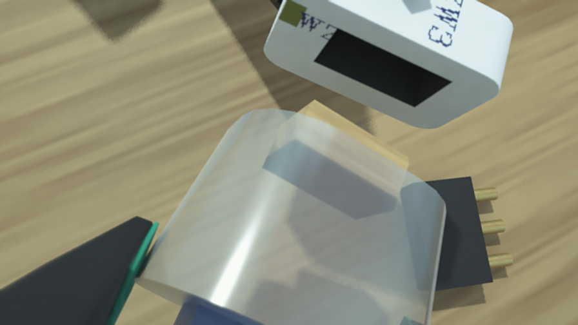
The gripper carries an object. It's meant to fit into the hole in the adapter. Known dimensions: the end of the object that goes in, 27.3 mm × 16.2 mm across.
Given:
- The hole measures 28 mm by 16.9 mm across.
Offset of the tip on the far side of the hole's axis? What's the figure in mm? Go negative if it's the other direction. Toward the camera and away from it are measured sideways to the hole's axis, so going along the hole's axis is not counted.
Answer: 9.3
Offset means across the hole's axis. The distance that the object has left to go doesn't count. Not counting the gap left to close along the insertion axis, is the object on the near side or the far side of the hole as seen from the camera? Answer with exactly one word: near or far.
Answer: far
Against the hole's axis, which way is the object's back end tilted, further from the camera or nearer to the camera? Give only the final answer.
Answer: Nearer
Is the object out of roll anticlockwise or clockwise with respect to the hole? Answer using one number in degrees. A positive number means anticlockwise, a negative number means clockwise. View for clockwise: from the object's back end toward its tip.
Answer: -8
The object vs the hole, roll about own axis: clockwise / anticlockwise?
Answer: Clockwise
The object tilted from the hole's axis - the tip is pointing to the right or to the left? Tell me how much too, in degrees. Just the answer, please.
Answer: 3 degrees right
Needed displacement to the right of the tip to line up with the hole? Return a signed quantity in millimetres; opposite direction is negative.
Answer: 2.9
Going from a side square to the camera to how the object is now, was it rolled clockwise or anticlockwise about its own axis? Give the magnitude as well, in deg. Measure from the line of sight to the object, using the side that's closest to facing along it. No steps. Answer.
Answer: 22 degrees clockwise
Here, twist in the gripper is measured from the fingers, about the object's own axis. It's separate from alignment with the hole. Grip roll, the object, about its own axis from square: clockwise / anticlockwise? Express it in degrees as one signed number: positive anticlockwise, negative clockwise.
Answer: -8
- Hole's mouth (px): (379, 71)
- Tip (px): (345, 138)
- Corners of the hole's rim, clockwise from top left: (337, 27), (452, 81), (414, 107), (313, 61)
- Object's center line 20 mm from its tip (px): (316, 212)
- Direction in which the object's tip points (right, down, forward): [0.36, -0.85, 0.39]
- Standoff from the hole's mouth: 14.5 mm
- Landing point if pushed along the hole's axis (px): (361, 86)
